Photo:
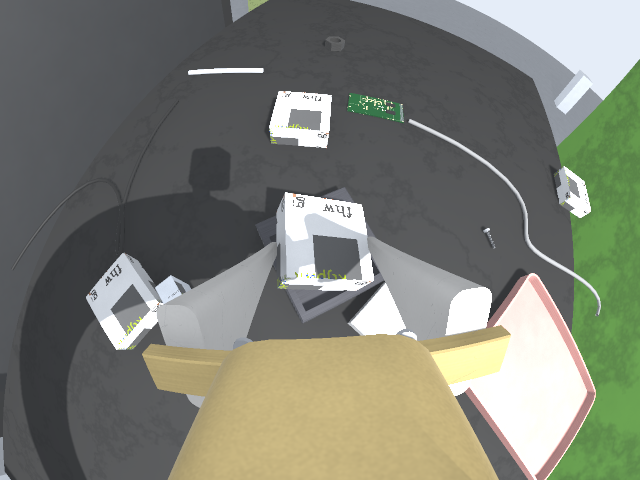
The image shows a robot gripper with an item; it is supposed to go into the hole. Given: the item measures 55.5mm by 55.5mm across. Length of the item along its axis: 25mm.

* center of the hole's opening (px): [324, 255]
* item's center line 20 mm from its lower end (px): [326, 239]
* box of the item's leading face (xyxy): [276, 211, 355, 290]
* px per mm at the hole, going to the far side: 1.3
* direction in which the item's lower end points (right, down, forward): [-0.36, 0.42, 0.83]
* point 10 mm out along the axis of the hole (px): [325, 250]
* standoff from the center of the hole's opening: 13.4 mm
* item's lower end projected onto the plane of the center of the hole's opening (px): [314, 256]
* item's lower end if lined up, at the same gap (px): [326, 249]
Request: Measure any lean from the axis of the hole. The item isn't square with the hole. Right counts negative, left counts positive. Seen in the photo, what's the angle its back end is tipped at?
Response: -15°
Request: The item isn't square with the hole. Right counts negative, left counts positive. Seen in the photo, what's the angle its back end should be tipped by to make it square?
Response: 15°
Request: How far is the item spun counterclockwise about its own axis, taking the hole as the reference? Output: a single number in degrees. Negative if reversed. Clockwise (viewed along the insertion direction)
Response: -24
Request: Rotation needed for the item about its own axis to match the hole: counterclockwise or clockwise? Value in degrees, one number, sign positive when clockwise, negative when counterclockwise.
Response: -24
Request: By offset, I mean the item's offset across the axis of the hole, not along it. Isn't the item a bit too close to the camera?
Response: Yes
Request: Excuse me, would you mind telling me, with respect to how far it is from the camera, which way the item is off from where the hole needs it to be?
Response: Too near the camera
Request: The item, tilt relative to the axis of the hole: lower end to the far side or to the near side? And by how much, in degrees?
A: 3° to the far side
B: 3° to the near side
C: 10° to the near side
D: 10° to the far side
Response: C
